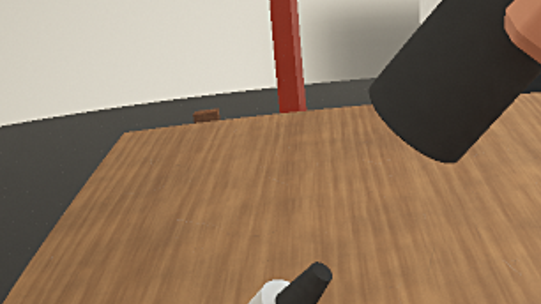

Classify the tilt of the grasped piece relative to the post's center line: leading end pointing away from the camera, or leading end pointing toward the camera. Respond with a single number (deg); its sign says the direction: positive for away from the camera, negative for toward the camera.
0

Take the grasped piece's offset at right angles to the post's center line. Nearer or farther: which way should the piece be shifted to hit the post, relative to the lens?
Nearer

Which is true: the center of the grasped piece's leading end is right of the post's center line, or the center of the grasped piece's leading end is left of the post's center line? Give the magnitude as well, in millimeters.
left, 4.0 mm

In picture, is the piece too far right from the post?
No

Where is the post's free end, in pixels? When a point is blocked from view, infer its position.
[322, 271]

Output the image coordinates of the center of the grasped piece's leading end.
[414, 123]

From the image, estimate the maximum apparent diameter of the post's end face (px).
25 px

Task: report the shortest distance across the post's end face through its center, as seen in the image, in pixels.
13 px

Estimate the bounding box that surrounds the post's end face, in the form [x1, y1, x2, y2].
[312, 261, 332, 280]

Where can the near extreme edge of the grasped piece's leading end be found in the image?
[399, 138]

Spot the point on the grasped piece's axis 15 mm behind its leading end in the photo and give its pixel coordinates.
[478, 50]

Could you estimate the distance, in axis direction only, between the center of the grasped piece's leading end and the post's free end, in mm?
25.2 mm

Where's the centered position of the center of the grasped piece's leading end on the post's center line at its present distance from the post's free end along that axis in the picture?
[421, 156]

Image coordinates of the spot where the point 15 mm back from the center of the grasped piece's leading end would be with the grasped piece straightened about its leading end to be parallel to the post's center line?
[478, 50]

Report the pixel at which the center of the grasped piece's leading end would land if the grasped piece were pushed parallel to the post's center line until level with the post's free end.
[321, 233]
